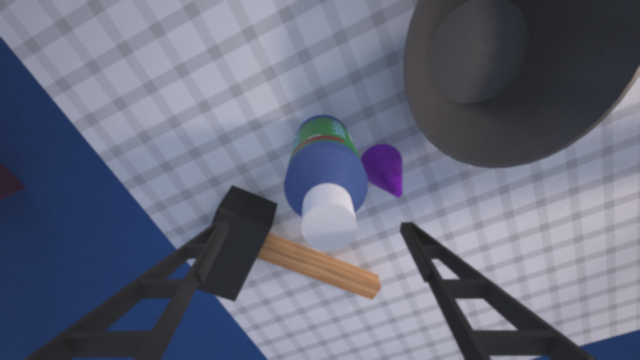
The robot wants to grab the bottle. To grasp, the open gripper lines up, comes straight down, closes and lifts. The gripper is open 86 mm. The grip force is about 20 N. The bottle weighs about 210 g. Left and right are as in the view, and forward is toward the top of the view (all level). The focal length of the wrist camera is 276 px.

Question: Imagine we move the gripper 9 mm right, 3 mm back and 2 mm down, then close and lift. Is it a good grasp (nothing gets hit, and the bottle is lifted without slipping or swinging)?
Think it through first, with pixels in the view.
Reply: Open fingertips: (247, 227) and (414, 228)
Their height above the table: 151 mm
Way in: clear.
The fingers overlap it by 4 mm from their tips.
Width at the pads: 27 mm
Once gripped, the pads press on it head-on.
Weight: about 210 g
Center of mass: (324, 164), 3 mm horizontally from the middle of where it's gripped
The pads can hold that.
Answer: Yes
